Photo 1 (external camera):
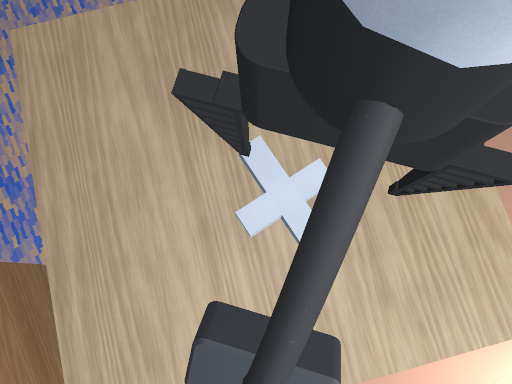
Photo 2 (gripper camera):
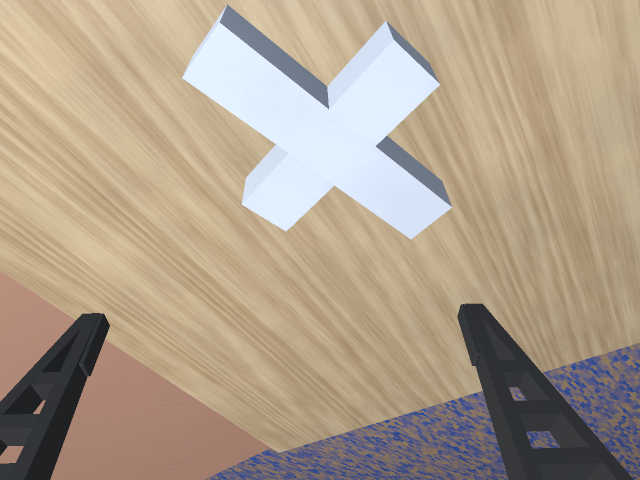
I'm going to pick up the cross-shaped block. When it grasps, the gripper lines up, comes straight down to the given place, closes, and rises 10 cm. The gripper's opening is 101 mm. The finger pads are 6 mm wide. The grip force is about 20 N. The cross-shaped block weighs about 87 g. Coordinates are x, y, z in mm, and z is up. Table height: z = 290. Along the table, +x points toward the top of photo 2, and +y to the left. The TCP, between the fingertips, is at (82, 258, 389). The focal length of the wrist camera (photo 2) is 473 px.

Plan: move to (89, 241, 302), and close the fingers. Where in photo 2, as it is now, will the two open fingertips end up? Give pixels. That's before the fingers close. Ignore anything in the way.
(210, 141) and (452, 135)

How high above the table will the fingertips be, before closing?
12 mm

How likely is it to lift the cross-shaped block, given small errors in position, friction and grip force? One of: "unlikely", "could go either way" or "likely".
likely
